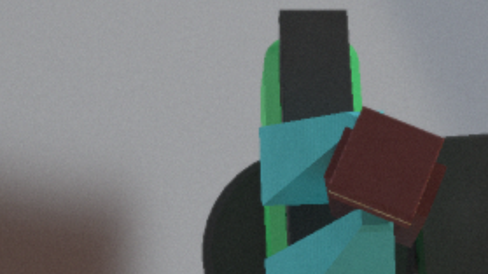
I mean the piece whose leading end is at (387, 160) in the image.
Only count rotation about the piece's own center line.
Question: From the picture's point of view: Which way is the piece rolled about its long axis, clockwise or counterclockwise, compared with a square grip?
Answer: Clockwise
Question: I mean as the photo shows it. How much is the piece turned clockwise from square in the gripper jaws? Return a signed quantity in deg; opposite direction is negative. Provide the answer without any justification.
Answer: 27
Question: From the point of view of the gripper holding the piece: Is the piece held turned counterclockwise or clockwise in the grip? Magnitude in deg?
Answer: Counterclockwise, 27°
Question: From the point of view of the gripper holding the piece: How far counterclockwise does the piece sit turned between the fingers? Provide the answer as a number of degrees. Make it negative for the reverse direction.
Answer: 27
